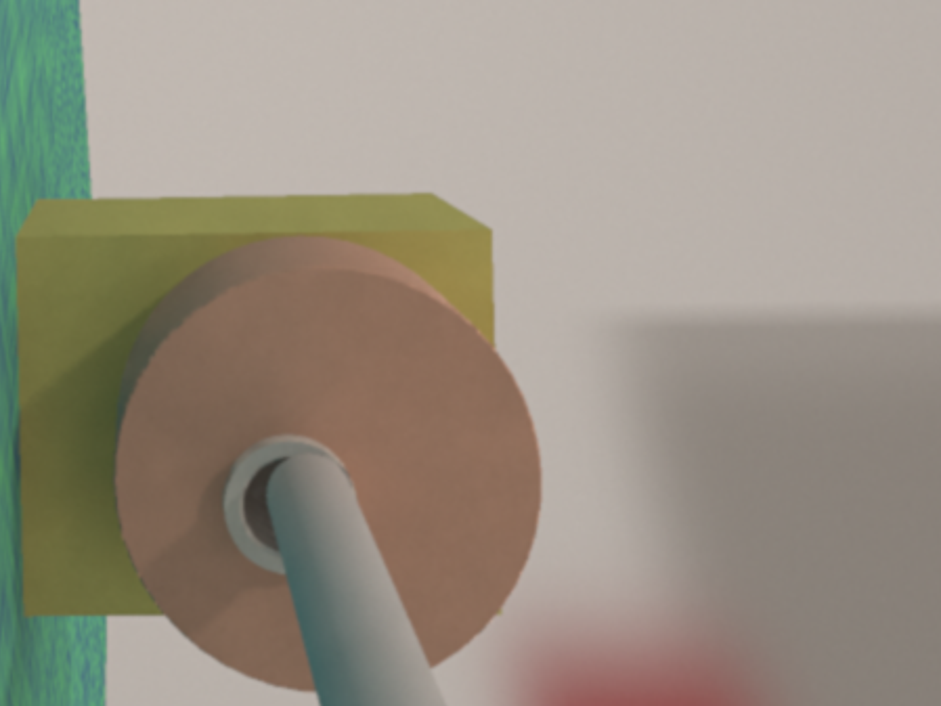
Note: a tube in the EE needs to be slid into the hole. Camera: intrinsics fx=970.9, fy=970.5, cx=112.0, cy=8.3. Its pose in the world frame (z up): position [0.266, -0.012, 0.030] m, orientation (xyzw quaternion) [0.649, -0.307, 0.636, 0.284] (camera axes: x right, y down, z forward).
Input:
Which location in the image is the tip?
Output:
x=308, y=495
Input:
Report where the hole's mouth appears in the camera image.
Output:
x=290, y=507
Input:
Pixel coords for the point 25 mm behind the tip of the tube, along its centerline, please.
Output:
x=334, y=571
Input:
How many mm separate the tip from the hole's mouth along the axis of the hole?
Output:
1 mm
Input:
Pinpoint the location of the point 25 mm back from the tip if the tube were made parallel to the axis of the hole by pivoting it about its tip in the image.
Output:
x=334, y=570
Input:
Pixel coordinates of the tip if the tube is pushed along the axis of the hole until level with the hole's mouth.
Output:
x=307, y=492
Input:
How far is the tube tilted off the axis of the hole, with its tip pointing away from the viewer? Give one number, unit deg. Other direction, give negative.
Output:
-0.7
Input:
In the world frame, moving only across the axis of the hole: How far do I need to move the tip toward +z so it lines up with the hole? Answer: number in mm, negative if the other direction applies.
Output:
-3
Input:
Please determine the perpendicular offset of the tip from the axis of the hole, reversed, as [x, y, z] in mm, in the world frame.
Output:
[-2.2, -1.8, -3.3]
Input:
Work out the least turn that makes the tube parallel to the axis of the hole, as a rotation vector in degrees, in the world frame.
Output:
[0, 0, -1]
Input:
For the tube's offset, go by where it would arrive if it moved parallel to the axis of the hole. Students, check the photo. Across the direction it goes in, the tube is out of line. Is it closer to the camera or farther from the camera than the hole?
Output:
Closer
